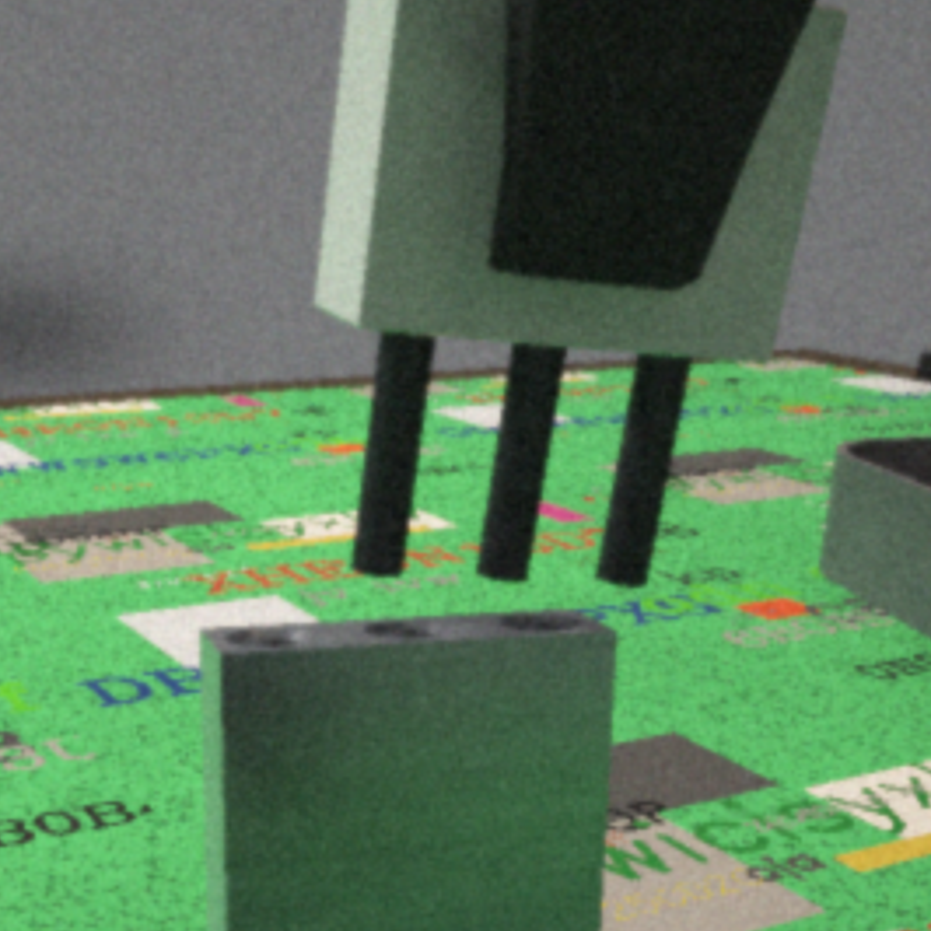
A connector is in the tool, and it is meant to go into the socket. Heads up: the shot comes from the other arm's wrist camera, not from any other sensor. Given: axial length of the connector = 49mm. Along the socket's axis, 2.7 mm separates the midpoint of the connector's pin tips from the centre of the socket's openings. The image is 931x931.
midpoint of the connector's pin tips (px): [501, 575]
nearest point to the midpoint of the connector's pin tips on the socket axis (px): [407, 598]

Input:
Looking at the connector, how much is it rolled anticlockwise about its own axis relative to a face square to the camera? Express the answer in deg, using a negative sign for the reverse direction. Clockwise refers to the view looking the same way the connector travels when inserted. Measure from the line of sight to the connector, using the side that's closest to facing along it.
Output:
23.9
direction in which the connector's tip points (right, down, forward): [-0.11, 0.91, 0.39]

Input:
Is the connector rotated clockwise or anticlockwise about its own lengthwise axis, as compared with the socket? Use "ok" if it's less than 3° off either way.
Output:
ok

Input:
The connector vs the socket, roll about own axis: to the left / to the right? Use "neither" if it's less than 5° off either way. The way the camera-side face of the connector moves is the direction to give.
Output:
neither

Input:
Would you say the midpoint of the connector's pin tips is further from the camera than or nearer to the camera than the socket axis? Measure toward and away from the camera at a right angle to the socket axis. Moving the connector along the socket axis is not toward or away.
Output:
further

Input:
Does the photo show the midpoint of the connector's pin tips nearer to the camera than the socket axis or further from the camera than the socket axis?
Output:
further

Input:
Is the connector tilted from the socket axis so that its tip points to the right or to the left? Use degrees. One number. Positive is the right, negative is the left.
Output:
-7.2
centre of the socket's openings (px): [406, 629]
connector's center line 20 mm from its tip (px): [539, 350]
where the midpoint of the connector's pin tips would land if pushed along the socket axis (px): [500, 604]

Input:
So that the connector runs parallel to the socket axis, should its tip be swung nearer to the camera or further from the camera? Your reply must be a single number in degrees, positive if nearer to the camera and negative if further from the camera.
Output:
4.5

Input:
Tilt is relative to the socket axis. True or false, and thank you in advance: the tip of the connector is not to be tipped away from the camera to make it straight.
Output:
True
